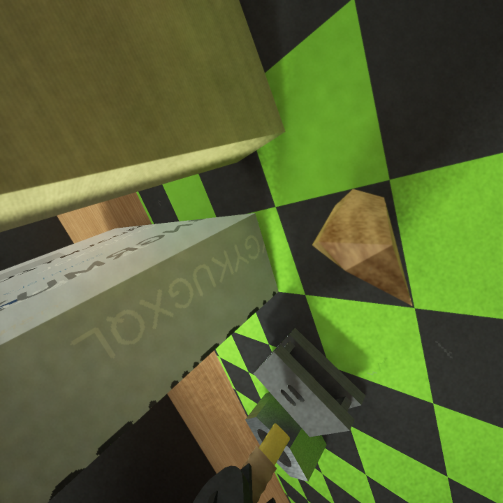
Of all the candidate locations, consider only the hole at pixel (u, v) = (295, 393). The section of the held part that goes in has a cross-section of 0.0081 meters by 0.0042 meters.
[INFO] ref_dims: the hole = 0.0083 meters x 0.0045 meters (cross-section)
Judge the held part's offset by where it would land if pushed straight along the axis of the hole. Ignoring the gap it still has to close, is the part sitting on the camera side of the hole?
No

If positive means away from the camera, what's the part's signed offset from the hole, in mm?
+13 mm

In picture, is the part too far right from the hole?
Yes

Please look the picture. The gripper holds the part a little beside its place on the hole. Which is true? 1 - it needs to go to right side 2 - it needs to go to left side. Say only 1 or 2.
2

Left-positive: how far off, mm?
-3 mm

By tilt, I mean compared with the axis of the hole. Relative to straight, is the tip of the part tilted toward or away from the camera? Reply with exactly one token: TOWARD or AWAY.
TOWARD

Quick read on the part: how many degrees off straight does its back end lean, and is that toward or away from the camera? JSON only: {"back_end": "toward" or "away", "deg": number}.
{"back_end": "away", "deg": 9}

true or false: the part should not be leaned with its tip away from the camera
false
